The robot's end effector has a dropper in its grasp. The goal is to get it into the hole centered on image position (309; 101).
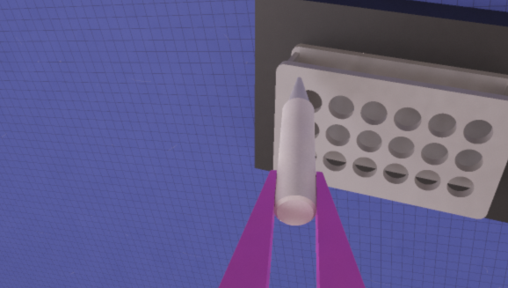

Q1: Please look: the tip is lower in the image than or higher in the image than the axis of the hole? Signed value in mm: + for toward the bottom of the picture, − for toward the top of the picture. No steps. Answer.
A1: -18

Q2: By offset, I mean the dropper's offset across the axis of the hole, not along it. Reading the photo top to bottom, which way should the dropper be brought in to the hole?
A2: Toward the bottom
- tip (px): (299, 79)

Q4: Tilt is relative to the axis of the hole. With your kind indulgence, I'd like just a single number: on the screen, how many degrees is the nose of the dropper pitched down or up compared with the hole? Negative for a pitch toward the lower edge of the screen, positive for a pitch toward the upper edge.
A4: +5°

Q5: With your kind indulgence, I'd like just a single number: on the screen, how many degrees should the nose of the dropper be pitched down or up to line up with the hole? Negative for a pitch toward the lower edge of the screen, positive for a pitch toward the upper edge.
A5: -5°
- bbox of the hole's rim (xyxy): [297, 90, 322, 113]
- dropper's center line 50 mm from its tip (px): (297, 138)
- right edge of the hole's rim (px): (322, 103)
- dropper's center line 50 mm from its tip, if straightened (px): (266, 126)
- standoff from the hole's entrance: 11 mm
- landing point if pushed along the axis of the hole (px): (305, 70)
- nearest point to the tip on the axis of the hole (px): (304, 110)

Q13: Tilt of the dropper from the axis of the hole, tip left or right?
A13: left
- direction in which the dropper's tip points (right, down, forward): [0.02, -0.59, 0.81]
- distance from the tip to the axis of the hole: 18 mm
